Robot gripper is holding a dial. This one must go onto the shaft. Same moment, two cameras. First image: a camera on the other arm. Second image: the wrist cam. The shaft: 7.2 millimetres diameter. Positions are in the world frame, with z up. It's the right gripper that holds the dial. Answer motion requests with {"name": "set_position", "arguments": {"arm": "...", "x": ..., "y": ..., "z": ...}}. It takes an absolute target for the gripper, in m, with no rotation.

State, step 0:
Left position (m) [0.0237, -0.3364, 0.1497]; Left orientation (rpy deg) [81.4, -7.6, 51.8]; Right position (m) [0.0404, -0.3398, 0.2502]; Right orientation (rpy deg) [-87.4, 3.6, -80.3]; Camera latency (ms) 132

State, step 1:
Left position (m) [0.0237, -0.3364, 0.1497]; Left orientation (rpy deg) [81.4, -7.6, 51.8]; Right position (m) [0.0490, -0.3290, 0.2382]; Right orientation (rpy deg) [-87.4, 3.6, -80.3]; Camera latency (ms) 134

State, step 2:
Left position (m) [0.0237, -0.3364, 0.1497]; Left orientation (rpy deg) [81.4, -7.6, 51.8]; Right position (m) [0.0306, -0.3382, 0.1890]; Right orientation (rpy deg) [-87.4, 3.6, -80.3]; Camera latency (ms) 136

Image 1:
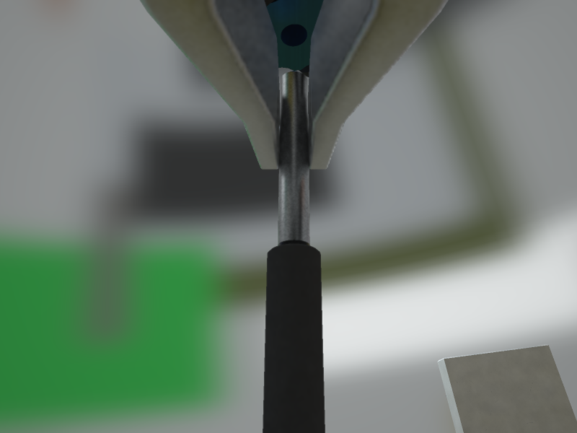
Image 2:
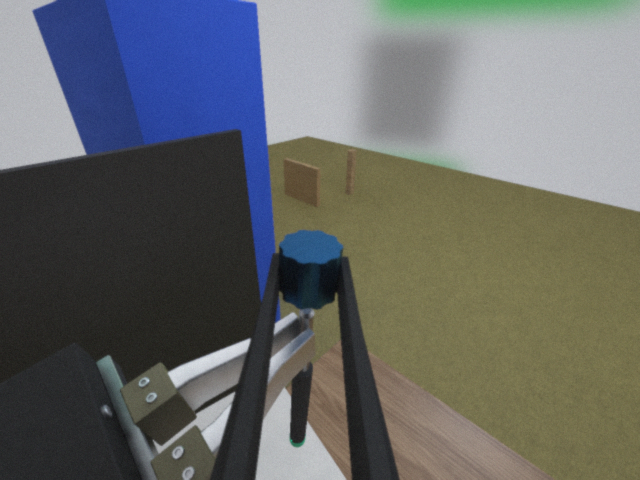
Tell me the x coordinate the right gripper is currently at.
0.0306
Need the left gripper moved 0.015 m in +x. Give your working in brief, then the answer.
Now at [0.0237, -0.3364, 0.1497]
Move by [0.0150, 0.0000, 0.0000]
x: 0.0237 + 0.0150 = 0.0387
y: -0.3364 + 0.0000 = -0.3364
z: 0.1497 + 0.0000 = 0.1497
Final answer: {"name": "set_position", "arguments": {"arm": "left", "x": 0.0387, "y": -0.3364, "z": 0.1497}}
